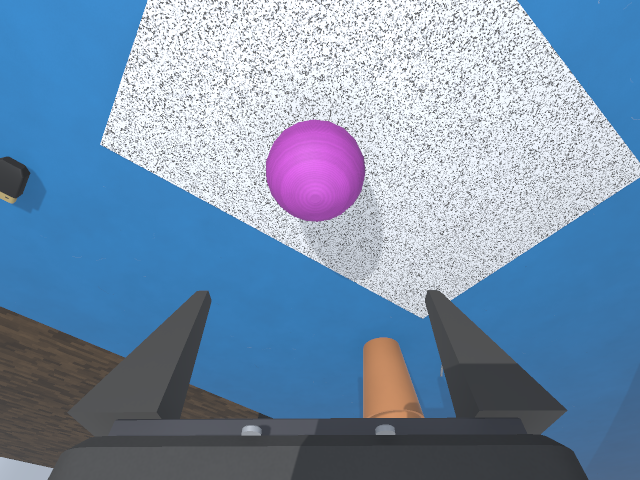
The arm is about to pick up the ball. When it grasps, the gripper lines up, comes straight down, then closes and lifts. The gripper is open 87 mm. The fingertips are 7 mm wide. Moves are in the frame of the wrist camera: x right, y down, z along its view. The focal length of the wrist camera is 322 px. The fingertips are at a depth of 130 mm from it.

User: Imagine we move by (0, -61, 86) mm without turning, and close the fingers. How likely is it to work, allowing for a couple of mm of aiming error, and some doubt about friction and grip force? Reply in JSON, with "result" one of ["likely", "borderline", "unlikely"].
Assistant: {"result": "borderline"}

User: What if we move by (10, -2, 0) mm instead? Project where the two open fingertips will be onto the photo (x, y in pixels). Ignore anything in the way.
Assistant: (234, 289) and (450, 289)

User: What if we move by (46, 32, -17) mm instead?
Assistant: (326, 394) and (573, 393)

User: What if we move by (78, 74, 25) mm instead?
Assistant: (389, 439) and (570, 438)

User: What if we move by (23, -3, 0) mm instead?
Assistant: (266, 287) and (482, 286)

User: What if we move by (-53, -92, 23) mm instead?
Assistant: (113, 91) and (298, 91)

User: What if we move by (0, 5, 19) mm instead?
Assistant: (223, 299) and (412, 299)

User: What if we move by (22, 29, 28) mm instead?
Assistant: (274, 345) and (452, 344)

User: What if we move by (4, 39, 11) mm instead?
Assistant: (226, 381) and (426, 380)
